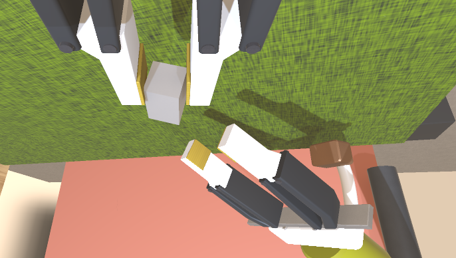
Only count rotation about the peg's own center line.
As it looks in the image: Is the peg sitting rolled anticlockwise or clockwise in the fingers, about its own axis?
Clockwise

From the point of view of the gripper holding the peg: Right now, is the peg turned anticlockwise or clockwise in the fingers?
Clockwise
